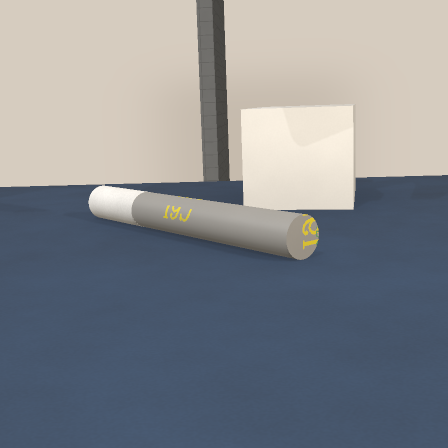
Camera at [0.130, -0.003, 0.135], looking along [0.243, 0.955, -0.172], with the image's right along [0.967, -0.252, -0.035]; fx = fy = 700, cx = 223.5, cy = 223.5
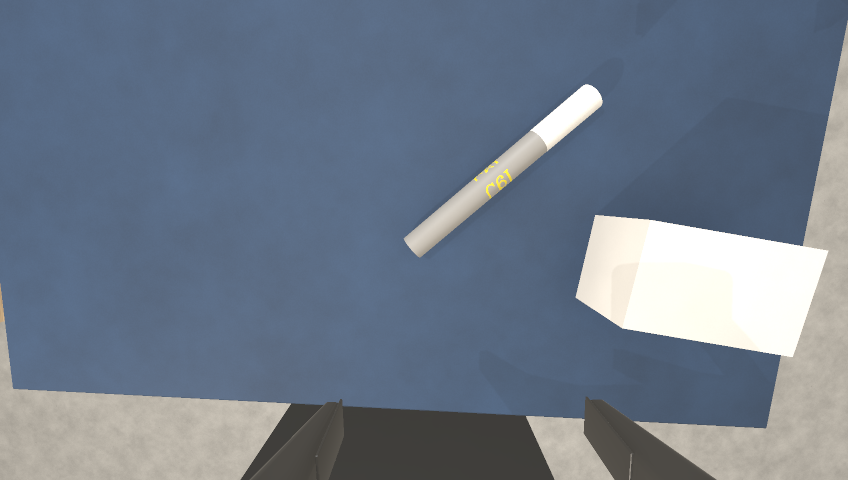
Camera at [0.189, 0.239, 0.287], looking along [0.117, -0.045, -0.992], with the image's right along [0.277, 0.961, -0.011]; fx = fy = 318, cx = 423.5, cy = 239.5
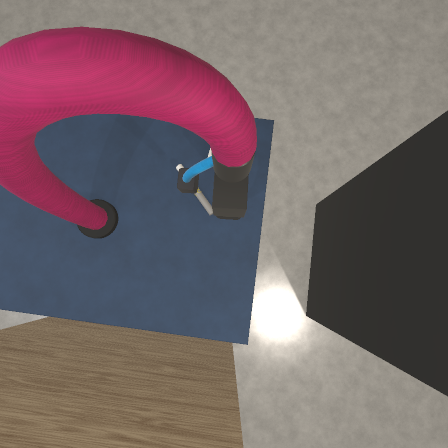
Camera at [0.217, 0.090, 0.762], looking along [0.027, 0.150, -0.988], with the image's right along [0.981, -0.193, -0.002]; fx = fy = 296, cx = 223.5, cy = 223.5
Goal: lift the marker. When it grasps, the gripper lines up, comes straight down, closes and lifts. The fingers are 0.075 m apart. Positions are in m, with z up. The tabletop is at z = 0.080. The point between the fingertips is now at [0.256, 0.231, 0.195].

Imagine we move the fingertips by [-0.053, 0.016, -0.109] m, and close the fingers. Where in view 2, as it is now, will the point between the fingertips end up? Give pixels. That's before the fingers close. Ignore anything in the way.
[445, 218]

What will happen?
It's held firmly, and lifts cleanly.

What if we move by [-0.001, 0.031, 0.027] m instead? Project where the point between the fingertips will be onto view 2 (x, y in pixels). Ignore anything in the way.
[612, 461]

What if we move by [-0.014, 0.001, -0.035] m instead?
[447, 328]

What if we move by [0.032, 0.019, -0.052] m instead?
[505, 392]
